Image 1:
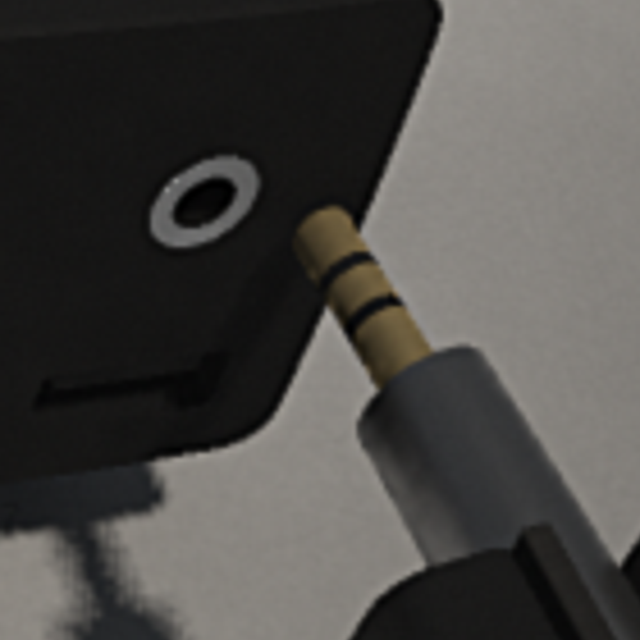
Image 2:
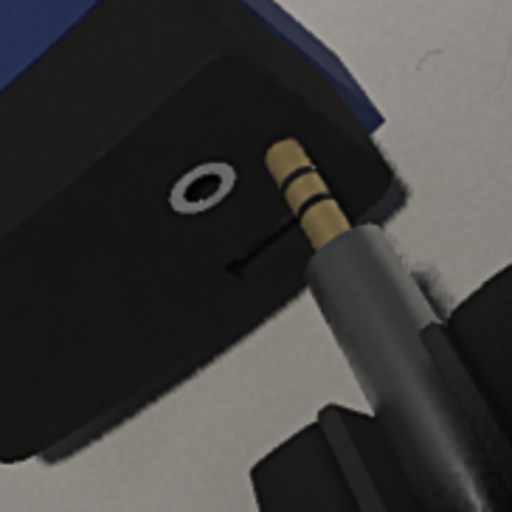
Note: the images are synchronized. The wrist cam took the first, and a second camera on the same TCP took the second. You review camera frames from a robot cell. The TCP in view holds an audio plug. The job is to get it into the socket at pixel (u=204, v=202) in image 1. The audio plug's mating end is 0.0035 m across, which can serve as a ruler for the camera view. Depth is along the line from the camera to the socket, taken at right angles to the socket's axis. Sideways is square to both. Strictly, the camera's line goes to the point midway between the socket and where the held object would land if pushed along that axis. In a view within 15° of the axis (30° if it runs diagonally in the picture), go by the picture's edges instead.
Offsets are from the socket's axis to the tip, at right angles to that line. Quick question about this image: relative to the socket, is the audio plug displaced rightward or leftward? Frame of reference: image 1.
It's displaced rightward.

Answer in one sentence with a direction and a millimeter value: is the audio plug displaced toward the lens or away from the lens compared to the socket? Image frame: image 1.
It is displaced 6.3 mm away from the lens.

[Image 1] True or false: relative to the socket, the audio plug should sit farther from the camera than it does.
False

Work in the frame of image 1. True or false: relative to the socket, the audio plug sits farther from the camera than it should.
True
